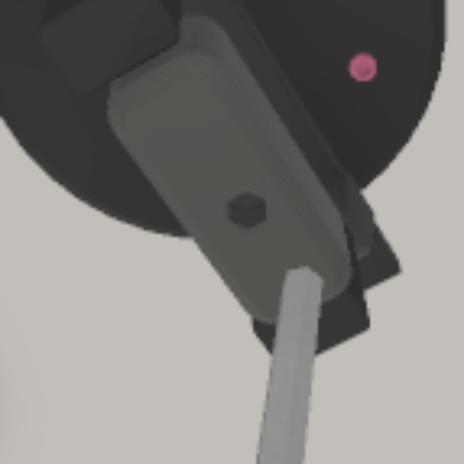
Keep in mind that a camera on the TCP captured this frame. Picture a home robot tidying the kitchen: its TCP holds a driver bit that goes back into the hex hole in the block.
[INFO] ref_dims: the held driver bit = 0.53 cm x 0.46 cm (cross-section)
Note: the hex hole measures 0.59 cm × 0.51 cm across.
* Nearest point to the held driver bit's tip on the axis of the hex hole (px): [251, 263]
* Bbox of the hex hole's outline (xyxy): [228, 194, 266, 230]
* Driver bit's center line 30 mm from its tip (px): [283, 436]
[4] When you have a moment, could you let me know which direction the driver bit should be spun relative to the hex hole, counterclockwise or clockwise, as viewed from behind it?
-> Counterclockwise
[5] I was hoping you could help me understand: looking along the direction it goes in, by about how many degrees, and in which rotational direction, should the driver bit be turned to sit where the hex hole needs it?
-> 14.2° counterclockwise
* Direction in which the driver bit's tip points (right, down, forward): [0.04, -0.58, 0.81]
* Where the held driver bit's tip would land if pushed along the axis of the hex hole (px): [296, 230]
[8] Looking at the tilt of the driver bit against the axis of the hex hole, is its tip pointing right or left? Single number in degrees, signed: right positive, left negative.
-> 8.2
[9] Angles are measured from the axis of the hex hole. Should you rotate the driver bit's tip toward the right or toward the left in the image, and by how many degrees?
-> Toward the left, 8.2°
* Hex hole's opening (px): [247, 212]
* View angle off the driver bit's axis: 33.7°
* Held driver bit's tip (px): [302, 282]
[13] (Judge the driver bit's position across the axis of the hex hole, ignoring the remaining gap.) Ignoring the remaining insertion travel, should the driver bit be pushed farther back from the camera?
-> No.
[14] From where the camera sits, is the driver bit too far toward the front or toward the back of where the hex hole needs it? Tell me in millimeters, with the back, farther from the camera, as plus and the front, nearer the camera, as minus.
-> +3.6 mm
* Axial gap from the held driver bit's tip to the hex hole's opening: 13.0 mm
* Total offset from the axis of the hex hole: 7.2 mm
